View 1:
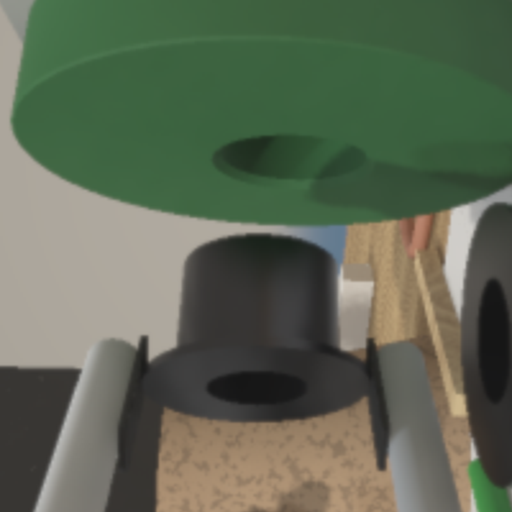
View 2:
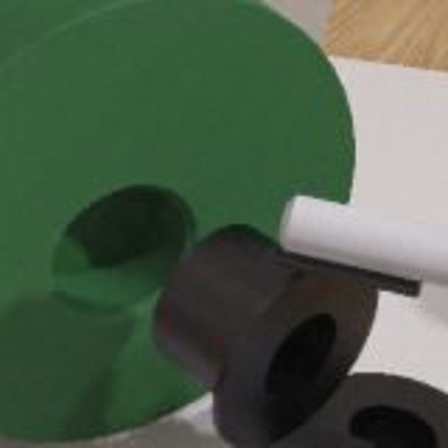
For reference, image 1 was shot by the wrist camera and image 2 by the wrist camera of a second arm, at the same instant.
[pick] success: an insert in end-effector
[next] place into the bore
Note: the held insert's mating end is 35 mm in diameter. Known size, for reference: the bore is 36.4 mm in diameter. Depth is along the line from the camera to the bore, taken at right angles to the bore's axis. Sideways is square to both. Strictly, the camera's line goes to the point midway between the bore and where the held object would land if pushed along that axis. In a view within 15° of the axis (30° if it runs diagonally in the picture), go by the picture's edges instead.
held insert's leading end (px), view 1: (261, 270)
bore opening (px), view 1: (293, 164)
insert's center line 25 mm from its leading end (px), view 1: (257, 378)
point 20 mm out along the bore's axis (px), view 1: (290, 243)
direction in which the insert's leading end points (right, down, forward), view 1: [-0.03, -0.81, 0.58]
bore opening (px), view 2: (123, 258)
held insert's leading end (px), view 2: (210, 293)
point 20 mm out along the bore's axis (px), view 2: (161, 303)
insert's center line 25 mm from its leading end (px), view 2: (293, 351)
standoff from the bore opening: 28.4 mm
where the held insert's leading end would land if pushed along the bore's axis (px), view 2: (152, 229)
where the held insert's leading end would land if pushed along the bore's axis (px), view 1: (267, 153)
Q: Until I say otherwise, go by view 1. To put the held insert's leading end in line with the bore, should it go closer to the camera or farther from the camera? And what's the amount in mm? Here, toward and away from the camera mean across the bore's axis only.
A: farther, 7.3 mm
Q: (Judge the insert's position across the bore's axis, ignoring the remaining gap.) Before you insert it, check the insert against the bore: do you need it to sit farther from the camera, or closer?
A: Farther
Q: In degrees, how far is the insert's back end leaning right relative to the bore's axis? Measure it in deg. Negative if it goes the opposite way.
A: 1
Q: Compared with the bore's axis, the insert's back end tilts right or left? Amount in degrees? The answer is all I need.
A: right, 1°
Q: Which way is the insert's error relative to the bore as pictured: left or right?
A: Left
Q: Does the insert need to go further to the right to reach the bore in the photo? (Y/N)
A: Y
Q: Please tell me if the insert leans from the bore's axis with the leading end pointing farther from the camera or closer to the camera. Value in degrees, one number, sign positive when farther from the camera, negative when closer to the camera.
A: 15
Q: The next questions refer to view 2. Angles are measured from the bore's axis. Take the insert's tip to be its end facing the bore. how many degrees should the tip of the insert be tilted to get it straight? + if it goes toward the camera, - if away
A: -10°
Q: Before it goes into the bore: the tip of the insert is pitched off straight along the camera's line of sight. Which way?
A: Toward the lens
